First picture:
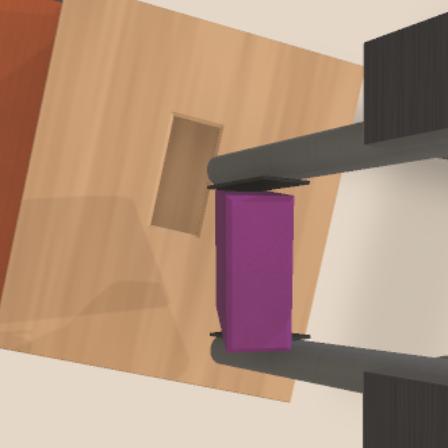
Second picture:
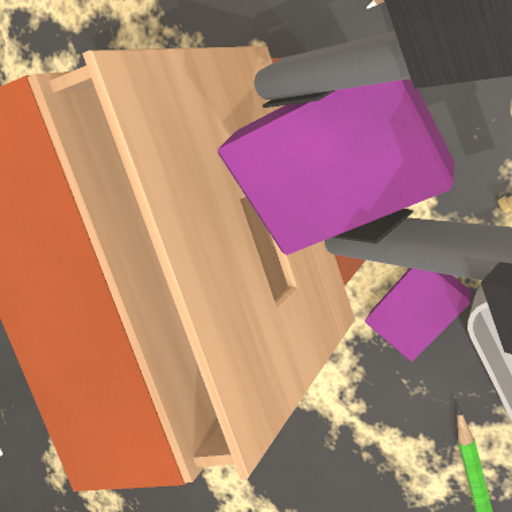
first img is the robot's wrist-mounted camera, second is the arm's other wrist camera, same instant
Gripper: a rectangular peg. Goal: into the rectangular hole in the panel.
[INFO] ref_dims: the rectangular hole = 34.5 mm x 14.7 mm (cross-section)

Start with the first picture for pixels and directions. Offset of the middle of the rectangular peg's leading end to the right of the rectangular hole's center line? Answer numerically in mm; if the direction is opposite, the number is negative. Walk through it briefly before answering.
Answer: Leading end at (239, 248), rectangular hole at (185, 175)
Gap along the axis ≈ 12.9 mm
Pushed straight in, it lands at (234, 249)
Its miss has a component of 48.7 px to the right
Scale that way ≈ 3.19 px/mm
Offset = 48.7 / 3.19 = 15.3 mm
=> 15.3
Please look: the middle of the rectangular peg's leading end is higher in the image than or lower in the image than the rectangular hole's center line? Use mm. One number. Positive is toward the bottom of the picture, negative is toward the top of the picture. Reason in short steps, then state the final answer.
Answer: Leading end at (239, 248), rectangular hole at (185, 175)
Gap along the axis ≈ 12.9 mm
Pushed straight in, it lands at (234, 249)
Its miss has a component of 73.1 px toward the bottom of the picture
Scale that way ≈ 3.2 px/mm
Offset = 73.1 / 3.2 = 22.8 mm
=> 22.8
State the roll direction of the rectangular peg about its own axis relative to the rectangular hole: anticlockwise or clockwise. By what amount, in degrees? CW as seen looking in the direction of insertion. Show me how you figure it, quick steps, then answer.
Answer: Across its leading end, its midline runs from (219, 248) to (259, 248)
Matched to the rectangular hole, that would run from (219, 244) to (259, 253)
So it's rolled about 13° anticlockwise
=> anticlockwise, 13 deg
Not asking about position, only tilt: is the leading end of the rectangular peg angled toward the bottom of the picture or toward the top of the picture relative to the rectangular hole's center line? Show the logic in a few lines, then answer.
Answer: Leading end at (239, 248)
50 mm back along its center line: (259, 276)
If it were straight, that would be at (269, 243)
The difference has a component of 32.5 px toward the bottom of the picture
At about 4.66 px/mm, that's 32.5 / 4.66 = 7.0 mm
Its rear end leans asin(7.0 / 50) = 8° that way, so its leading end points toward the top of the picture
=> up
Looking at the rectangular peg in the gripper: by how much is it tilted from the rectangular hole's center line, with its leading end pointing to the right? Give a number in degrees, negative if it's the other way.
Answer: 2
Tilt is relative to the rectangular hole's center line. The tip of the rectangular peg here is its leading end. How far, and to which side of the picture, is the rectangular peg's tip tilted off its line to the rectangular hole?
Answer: 2° to the right
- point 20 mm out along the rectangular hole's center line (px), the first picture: (188, 165)
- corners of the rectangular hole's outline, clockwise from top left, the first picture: (173, 115), (220, 127), (196, 235), (150, 224)
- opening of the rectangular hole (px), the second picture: (269, 244)
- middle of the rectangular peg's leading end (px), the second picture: (257, 194)
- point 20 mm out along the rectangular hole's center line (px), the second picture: (325, 231)
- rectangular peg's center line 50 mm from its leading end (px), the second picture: (422, 118)
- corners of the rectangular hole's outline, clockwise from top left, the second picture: (241, 199), (262, 188), (295, 285), (277, 303)
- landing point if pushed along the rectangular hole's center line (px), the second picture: (219, 204)
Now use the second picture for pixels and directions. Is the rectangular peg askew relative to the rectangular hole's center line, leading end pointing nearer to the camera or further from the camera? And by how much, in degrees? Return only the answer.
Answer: further, 1 deg
